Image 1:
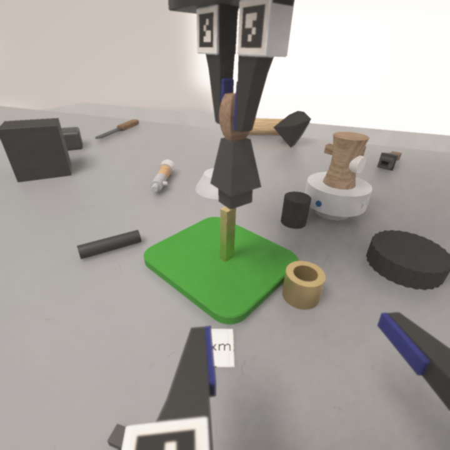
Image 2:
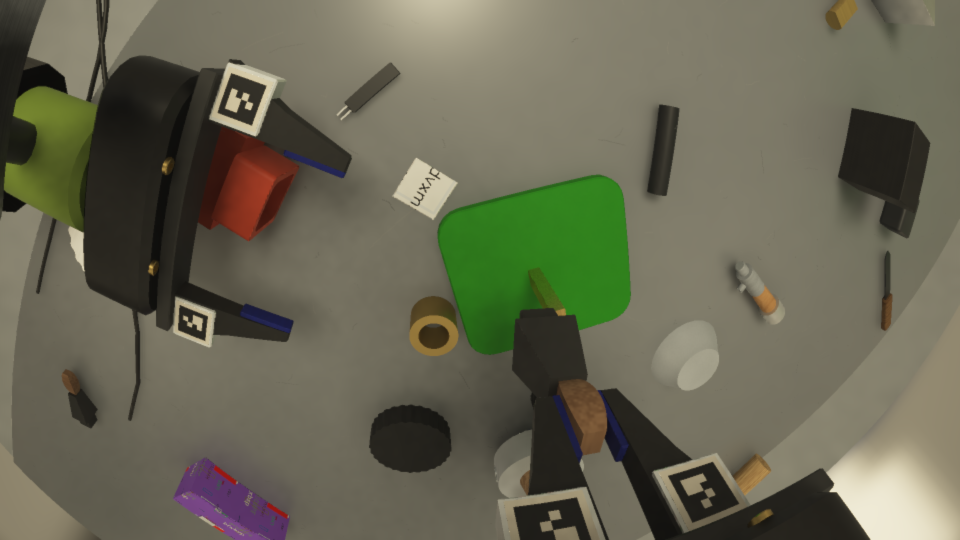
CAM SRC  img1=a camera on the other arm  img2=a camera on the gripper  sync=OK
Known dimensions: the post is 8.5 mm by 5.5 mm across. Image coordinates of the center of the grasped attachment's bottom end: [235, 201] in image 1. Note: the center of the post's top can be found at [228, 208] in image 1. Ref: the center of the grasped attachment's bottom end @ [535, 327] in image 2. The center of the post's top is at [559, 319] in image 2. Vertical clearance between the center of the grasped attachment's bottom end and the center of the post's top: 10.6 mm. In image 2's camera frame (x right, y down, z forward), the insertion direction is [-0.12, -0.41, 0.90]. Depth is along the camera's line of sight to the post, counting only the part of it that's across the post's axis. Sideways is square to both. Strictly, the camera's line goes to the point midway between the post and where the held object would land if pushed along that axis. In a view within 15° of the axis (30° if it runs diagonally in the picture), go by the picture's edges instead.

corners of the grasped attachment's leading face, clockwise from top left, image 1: [217, 201], [239, 194], [252, 202], [230, 210]
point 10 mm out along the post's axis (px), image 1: [228, 192]
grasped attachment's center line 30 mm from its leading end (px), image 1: [235, 147]
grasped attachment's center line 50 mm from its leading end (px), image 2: [586, 432]
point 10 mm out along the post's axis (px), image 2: [567, 334]
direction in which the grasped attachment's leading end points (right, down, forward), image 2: [-0.13, -0.38, 0.92]
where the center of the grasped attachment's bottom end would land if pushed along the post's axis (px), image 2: [528, 312]
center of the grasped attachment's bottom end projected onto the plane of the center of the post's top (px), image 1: [234, 218]

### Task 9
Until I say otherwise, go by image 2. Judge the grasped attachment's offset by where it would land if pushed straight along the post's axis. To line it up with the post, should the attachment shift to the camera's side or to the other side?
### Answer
the other side

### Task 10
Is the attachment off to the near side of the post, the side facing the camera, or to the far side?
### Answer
near

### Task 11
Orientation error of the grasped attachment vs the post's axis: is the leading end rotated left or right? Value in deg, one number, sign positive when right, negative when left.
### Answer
-1

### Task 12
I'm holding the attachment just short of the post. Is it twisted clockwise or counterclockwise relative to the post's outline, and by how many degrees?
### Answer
Clockwise, 14 degrees.

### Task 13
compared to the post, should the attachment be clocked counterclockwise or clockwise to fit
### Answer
counterclockwise

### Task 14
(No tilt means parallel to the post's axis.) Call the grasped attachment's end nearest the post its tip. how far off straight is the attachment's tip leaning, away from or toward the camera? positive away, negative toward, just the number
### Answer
+2°

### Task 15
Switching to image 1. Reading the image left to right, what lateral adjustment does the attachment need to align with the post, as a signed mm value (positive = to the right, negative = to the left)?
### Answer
-3.8 mm
